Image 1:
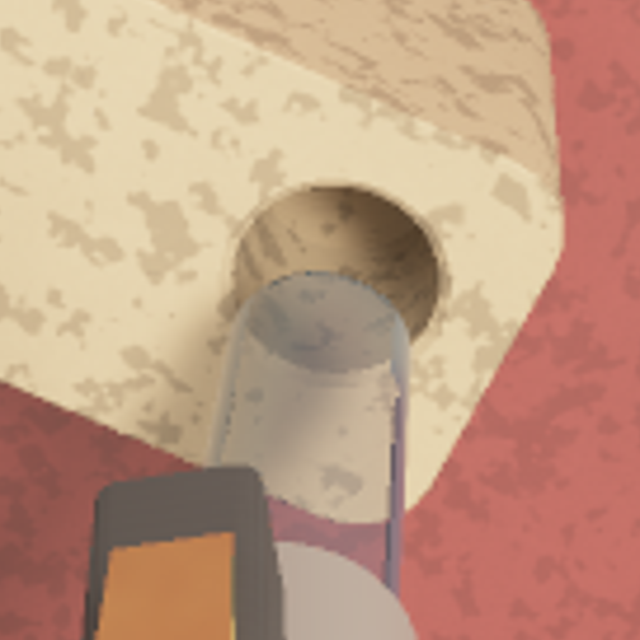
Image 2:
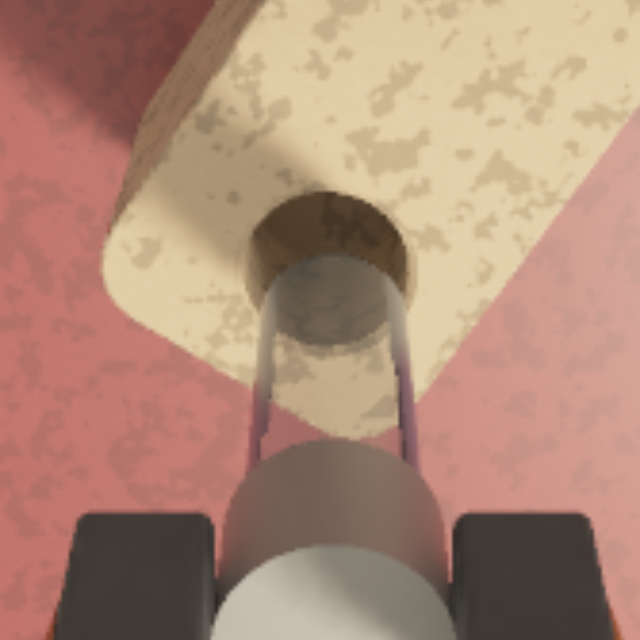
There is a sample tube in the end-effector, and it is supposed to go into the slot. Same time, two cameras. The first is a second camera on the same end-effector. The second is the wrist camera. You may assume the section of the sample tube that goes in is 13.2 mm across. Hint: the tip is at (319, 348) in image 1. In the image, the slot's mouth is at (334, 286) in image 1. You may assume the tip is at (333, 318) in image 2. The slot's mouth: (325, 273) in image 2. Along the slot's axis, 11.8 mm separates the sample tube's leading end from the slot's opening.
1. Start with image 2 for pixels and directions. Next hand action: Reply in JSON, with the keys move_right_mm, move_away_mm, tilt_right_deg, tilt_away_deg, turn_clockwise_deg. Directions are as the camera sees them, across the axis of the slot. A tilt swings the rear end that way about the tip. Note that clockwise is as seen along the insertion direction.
{"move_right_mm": -0.7, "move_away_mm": 0.4, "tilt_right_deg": 0, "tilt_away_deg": 0, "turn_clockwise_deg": 0}
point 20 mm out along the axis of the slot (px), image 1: (319, 410)
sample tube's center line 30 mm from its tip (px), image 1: (291, 569)
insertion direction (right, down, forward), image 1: [0.09, -0.45, 0.89]
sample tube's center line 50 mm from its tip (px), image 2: (333, 616)
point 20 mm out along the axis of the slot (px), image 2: (325, 359)
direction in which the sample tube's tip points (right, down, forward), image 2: [0.00, -0.36, 0.93]
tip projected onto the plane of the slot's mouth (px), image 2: (333, 269)
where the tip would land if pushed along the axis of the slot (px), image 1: (328, 278)
